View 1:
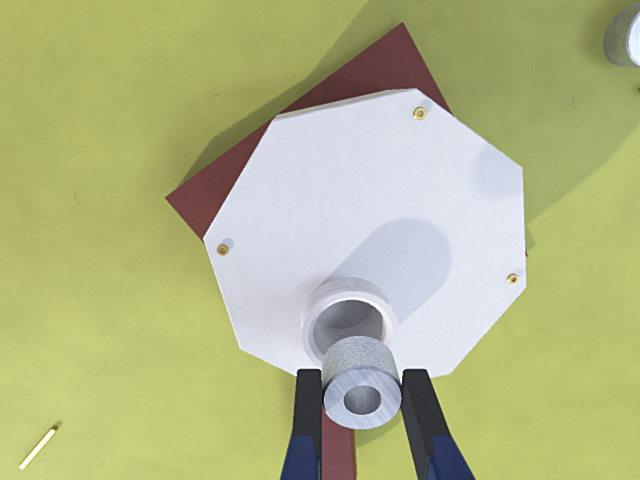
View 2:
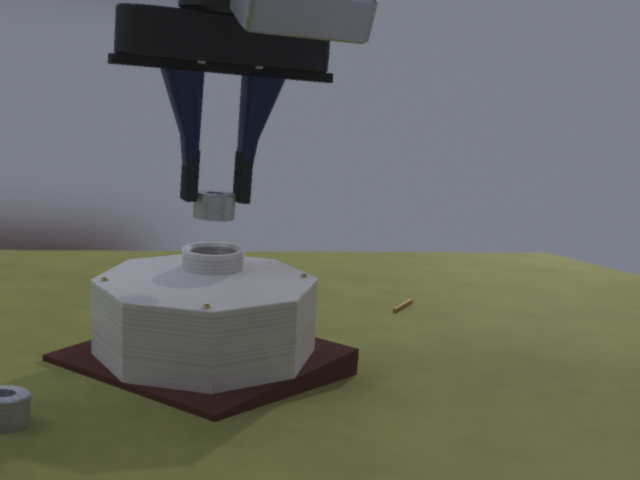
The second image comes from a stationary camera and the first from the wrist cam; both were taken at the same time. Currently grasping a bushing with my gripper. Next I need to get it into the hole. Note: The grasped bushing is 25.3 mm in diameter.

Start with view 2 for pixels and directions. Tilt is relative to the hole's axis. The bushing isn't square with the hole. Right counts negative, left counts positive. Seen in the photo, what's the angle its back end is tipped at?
-3°

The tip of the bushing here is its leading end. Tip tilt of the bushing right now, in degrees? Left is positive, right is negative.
+3°

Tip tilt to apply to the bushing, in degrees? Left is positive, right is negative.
-3°

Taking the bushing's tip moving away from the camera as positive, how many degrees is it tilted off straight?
-3°

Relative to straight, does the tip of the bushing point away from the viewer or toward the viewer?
toward

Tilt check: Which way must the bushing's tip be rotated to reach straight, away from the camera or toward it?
The tip must be rotated 3° away from the camera.
